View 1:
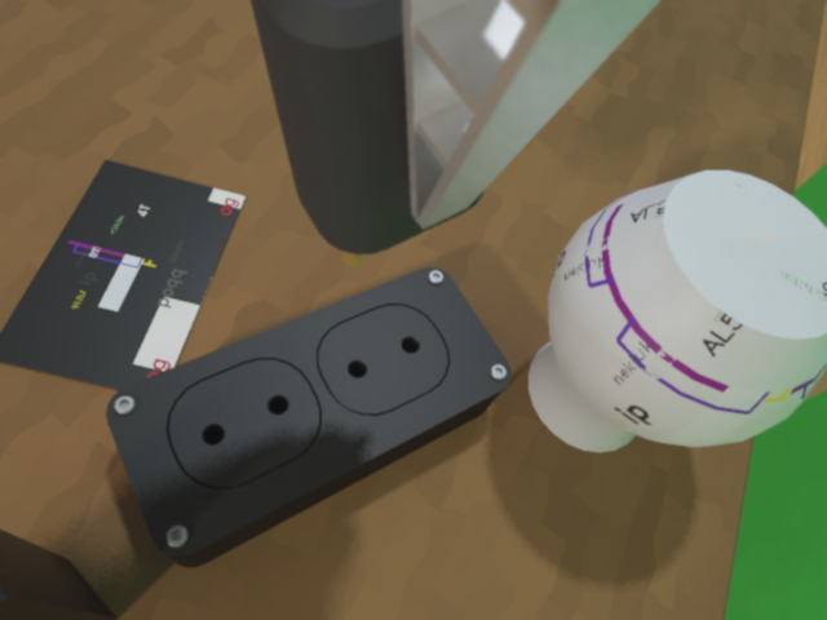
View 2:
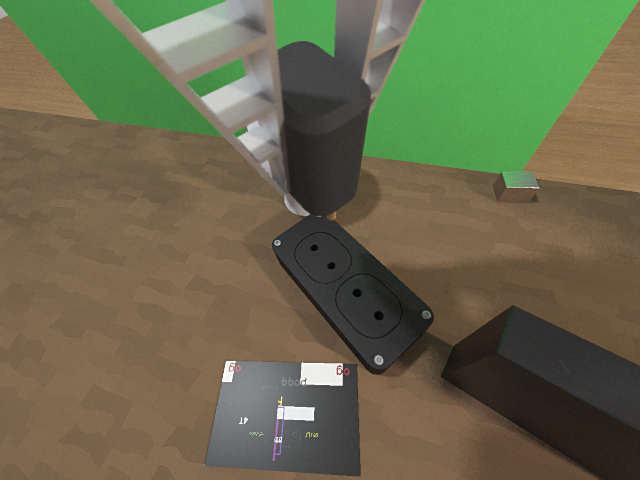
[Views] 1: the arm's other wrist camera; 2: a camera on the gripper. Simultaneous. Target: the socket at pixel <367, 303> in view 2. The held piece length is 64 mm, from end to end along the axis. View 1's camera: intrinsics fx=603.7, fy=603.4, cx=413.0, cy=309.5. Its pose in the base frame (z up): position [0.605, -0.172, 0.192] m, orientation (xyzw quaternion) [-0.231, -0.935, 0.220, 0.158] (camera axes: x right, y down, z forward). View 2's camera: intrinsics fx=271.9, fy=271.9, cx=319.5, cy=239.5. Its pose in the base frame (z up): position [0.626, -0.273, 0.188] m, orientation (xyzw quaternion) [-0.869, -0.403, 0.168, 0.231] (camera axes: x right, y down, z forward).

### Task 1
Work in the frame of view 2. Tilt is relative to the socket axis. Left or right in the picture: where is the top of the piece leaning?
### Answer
Right
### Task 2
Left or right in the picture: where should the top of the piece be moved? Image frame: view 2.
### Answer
Left
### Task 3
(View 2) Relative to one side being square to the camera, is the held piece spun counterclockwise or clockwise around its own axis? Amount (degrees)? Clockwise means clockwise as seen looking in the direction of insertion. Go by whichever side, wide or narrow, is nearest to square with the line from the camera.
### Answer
counterclockwise, 35°
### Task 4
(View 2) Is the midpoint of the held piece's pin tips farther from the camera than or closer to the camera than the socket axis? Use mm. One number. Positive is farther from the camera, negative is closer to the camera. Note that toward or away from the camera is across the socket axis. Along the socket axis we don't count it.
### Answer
27
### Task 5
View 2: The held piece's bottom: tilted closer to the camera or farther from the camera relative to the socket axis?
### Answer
farther
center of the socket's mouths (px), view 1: (246, 419)
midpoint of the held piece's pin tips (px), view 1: (392, 239)
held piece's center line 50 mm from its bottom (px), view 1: (389, 37)
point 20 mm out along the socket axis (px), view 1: (243, 393)
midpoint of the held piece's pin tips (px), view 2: (318, 203)
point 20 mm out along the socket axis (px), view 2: (369, 291)
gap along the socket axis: 65 mm
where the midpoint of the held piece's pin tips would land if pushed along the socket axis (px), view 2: (329, 265)
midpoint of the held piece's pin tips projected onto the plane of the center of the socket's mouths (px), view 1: (357, 364)
